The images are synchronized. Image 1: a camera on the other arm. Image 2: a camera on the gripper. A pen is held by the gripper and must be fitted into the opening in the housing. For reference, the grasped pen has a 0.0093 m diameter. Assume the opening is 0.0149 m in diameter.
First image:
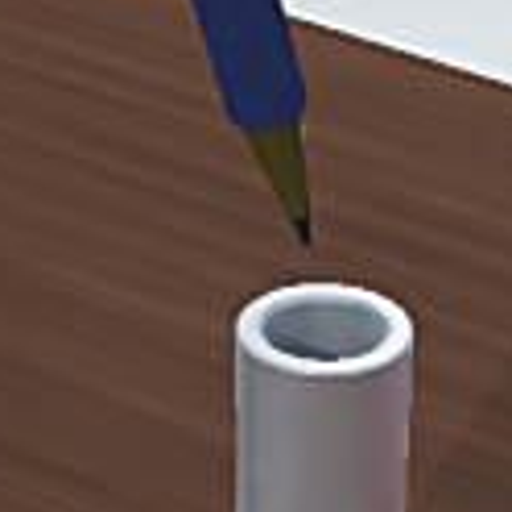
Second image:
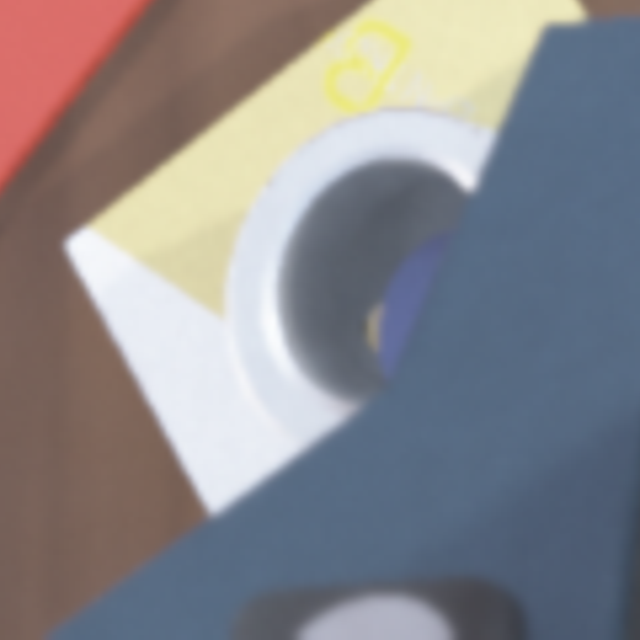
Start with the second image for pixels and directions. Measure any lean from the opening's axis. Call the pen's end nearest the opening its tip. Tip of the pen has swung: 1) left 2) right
1

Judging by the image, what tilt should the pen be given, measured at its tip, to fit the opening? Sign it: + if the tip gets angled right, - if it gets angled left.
19°

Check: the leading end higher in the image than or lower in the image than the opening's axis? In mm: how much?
3 mm lower

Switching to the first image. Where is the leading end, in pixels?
(307, 243)

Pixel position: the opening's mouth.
(324, 326)

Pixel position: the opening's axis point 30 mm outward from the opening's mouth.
(328, 96)

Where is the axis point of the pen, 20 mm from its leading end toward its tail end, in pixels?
(269, 112)

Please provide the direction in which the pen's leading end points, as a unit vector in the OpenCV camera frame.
[0.11, 0.66, 0.75]

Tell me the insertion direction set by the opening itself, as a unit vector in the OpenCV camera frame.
[-0.08, 0.83, 0.55]

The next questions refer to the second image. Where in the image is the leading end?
(369, 327)

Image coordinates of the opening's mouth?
(384, 277)

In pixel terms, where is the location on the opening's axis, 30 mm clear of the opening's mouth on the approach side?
(341, 271)

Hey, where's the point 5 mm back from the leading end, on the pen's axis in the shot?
(388, 326)

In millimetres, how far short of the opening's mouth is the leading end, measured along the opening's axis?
10 mm

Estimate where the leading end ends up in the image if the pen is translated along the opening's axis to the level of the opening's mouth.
(382, 326)

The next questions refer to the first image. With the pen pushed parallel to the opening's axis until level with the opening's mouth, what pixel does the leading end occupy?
(306, 318)
